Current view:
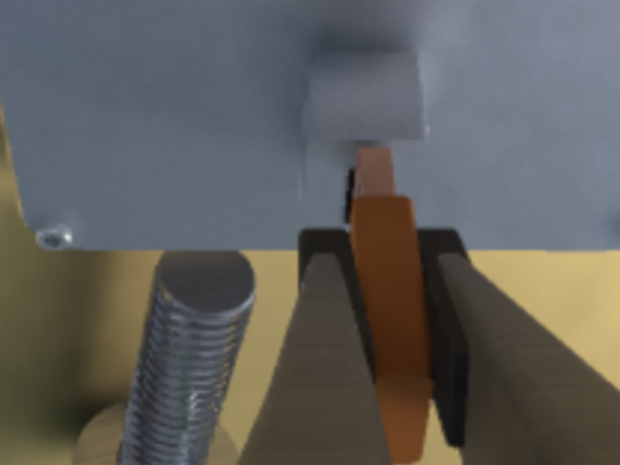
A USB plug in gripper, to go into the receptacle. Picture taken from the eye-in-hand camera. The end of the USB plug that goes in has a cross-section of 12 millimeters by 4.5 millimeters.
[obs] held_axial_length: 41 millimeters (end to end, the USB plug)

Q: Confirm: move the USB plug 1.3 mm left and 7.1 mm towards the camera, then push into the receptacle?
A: Not yet. That move goes the wrong way. Tilt the USB plug's rear end 7° away from the camera, pivoting on its tip. Shift the USB plug 1.3 mm left and 7.1 mm away from the camera. Then guide it straight in.
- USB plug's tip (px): (371, 179)
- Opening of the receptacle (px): (362, 196)
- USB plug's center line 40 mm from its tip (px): (396, 414)
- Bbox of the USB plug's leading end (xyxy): [351, 146, 390, 211]
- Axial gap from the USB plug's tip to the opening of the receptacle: 3.0 mm
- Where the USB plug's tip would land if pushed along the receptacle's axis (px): (369, 163)
